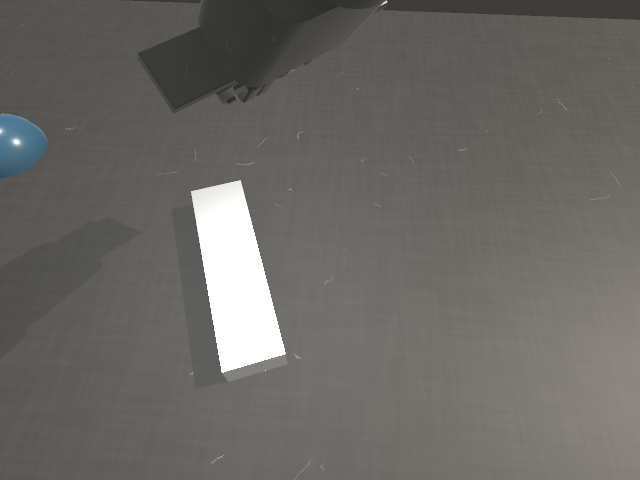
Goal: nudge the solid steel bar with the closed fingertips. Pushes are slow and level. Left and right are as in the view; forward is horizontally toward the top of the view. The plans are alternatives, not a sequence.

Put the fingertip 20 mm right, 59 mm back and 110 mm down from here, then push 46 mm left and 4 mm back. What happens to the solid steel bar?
It slides, and turns clockwise by about 25° (seen from above).

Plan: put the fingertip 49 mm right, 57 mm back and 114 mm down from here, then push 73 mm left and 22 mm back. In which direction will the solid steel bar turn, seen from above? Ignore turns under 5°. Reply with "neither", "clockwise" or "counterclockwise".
clockwise

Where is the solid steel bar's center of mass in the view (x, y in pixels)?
(235, 270)

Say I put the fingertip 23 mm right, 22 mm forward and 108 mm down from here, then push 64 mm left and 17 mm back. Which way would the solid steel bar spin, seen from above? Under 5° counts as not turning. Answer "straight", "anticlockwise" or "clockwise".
anticlockwise

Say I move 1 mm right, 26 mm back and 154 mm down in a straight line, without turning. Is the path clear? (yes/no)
no

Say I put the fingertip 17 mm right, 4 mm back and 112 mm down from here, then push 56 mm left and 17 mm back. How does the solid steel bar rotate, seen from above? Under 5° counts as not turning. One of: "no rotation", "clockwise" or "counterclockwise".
counterclockwise
